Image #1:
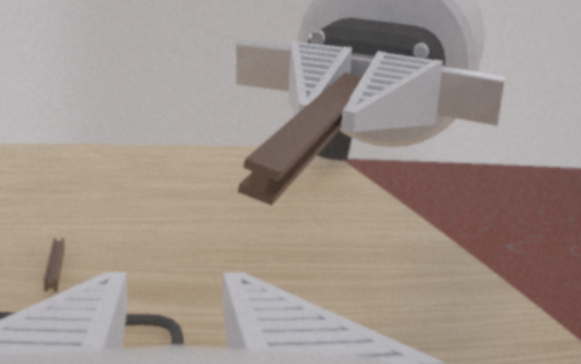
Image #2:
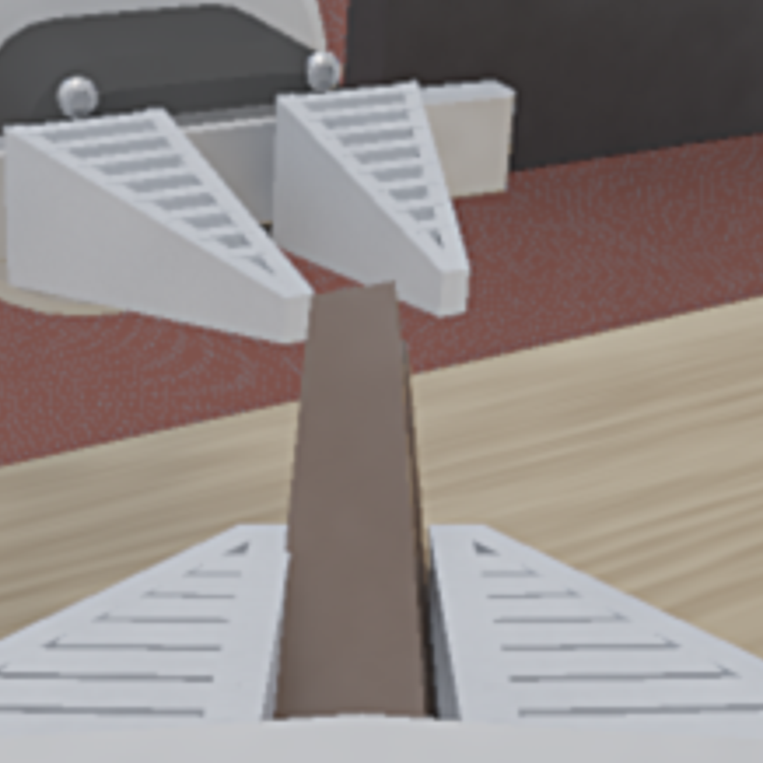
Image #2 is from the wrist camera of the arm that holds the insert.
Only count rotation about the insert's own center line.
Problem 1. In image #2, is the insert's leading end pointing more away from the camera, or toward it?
away
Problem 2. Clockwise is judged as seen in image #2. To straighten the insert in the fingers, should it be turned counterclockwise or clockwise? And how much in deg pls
clockwise, 11°
